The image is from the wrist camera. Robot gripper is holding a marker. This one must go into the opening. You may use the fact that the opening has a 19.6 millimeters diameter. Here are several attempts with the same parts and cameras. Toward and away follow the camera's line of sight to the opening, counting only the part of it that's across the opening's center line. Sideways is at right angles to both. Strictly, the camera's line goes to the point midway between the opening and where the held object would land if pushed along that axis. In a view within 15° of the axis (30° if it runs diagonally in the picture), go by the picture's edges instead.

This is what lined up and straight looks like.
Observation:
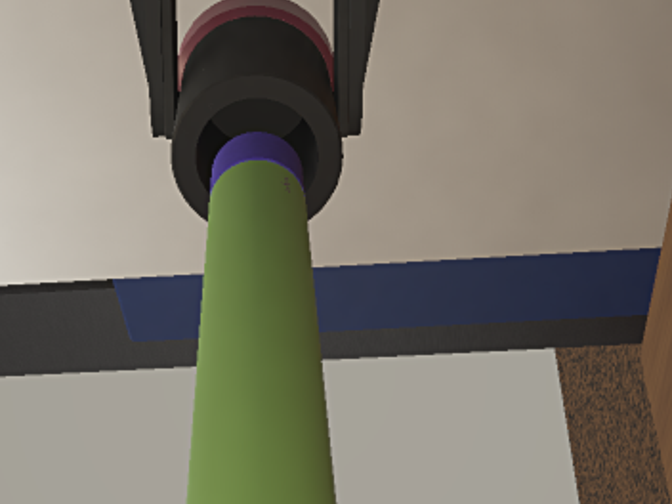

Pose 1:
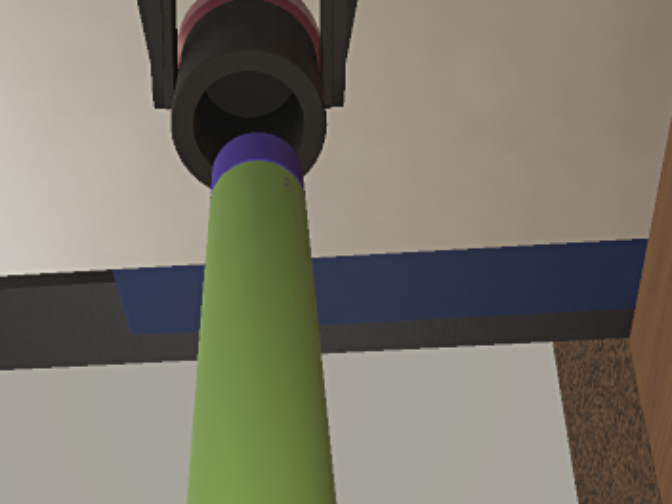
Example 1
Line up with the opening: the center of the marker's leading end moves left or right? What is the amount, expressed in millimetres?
left, 1 mm
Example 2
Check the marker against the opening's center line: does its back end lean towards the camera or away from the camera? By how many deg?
0 degrees
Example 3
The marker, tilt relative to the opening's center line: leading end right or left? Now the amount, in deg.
0 degrees
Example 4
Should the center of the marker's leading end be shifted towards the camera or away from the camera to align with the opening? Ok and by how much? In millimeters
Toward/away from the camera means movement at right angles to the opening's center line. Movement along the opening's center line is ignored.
away, 2 mm
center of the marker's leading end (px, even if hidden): (257, 174)
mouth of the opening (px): (248, 125)
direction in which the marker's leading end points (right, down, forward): [-0.02, -0.48, 0.87]

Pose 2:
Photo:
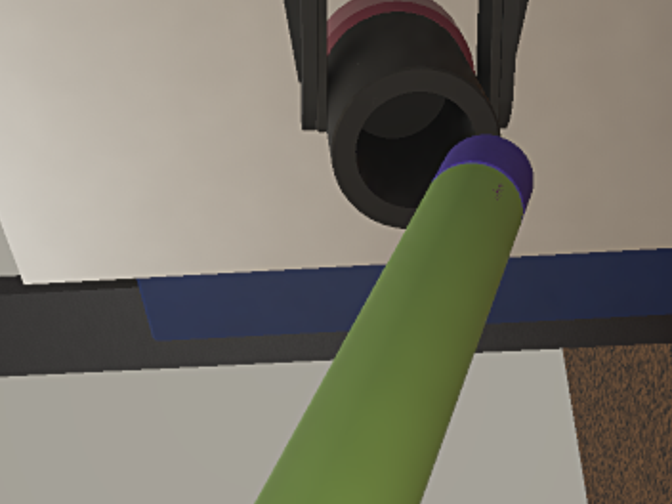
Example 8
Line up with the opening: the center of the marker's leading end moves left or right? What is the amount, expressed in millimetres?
left, 9 mm
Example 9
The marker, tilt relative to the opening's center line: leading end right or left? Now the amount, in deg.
right, 17 degrees
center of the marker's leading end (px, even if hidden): (487, 177)
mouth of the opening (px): (416, 151)
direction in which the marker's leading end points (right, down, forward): [0.29, -0.47, 0.83]

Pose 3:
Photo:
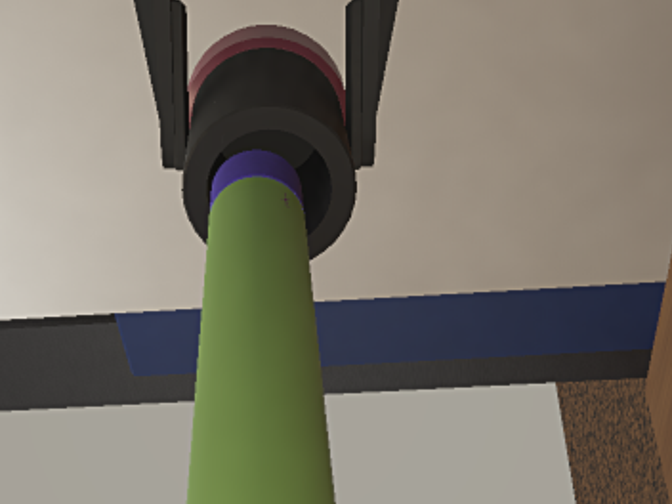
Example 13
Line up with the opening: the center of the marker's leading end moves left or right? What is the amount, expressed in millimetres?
right, 2 mm
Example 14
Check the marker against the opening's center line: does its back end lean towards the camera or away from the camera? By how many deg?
0 degrees
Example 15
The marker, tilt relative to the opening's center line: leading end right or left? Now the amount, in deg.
0 degrees
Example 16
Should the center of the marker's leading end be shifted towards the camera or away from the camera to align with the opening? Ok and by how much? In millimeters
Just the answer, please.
0 mm
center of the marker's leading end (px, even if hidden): (256, 191)
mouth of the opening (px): (269, 190)
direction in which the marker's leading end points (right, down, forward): [-0.02, -0.46, 0.89]

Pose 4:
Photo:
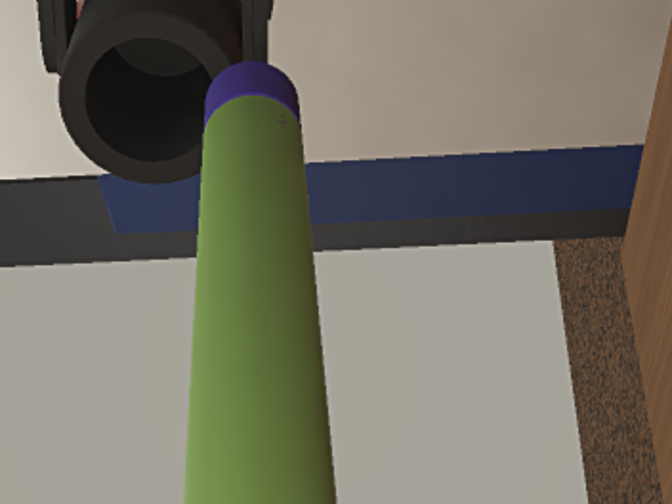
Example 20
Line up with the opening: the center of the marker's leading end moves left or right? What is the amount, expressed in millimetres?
left, 15 mm
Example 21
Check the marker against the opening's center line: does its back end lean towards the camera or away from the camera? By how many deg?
away, 1 degree
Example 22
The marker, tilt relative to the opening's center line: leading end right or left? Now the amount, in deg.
0 degrees
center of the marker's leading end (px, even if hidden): (252, 103)
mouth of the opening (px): (150, 101)
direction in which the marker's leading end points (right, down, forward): [-0.02, -0.57, 0.82]

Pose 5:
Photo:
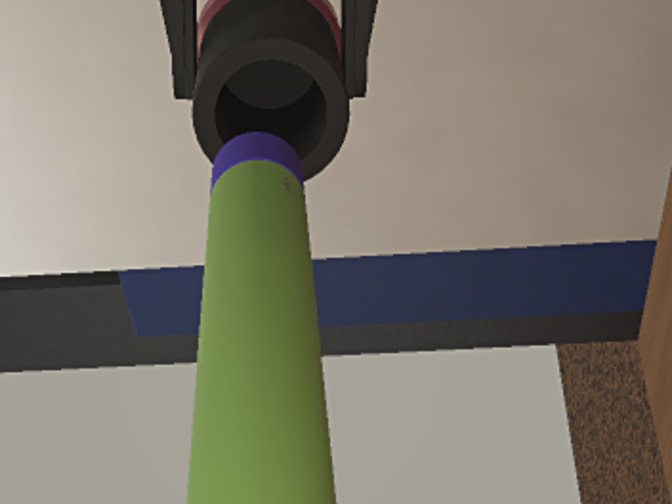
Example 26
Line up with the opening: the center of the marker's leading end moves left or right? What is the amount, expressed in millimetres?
right, 2 mm
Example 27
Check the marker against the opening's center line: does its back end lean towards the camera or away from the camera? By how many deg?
0 degrees
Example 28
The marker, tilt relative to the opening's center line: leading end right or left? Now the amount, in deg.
0 degrees
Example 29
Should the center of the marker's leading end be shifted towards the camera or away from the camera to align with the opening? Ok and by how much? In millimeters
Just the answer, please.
0 mm
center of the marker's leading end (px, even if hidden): (257, 173)
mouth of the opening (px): (271, 115)
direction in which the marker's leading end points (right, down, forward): [-0.02, -0.49, 0.87]

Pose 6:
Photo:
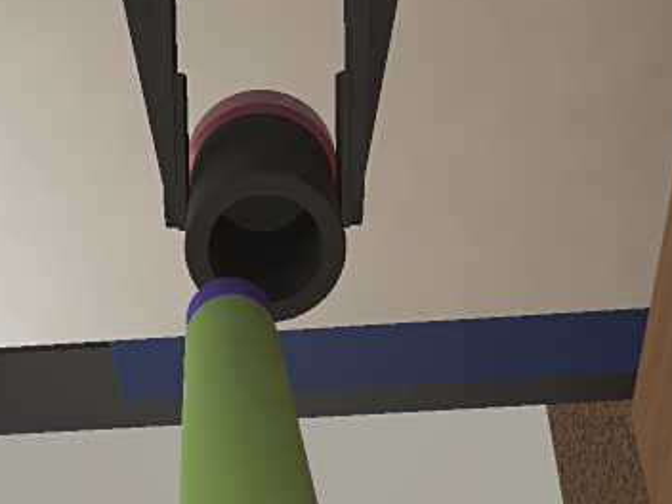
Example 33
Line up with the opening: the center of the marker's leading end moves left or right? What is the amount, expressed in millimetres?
right, 6 mm
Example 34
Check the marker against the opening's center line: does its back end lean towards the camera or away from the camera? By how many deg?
towards, 10 degrees
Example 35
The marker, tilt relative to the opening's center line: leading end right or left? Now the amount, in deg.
left, 2 degrees
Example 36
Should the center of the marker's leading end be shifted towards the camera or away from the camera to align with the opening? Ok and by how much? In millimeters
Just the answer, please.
towards, 6 mm
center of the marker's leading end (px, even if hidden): (229, 318)
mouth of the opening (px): (265, 250)
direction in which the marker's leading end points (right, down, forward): [-0.06, -0.28, 0.96]

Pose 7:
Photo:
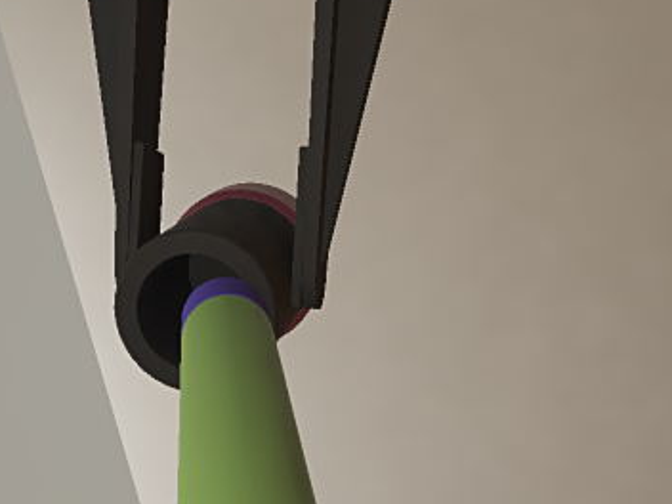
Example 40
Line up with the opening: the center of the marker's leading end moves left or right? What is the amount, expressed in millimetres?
left, 6 mm
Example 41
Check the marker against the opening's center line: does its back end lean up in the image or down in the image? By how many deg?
down, 1 degree
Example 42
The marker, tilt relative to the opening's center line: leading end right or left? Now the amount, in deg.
left, 14 degrees
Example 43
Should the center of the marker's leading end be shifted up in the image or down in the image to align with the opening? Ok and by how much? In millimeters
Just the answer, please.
0 mm
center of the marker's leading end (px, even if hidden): (225, 318)
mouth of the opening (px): (194, 312)
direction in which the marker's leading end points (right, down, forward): [-0.07, -0.28, 0.96]
